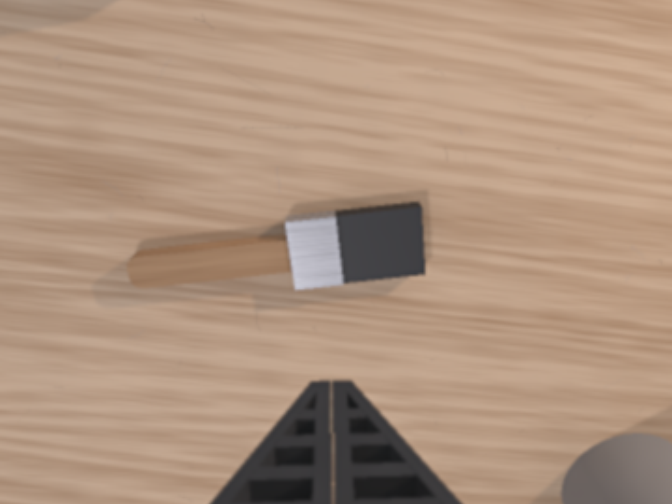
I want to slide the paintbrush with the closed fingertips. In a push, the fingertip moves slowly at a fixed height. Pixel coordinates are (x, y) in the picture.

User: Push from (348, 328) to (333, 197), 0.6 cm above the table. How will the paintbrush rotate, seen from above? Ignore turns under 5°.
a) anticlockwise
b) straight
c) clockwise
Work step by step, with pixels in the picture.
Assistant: In the picture, it goes mostly up.
The center of mass is at (297, 252).
The push's line passes right of the center of mass.
Pushing up, right of the center of mass, turns it counterclockwise.
Answer: a
